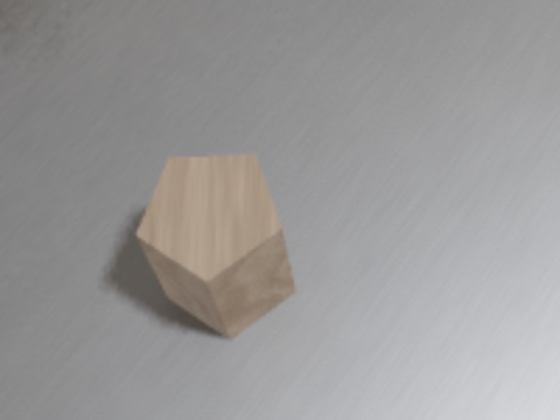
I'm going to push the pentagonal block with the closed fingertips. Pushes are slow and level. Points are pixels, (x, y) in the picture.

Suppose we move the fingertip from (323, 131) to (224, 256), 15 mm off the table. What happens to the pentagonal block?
It slides along with almost no turn.
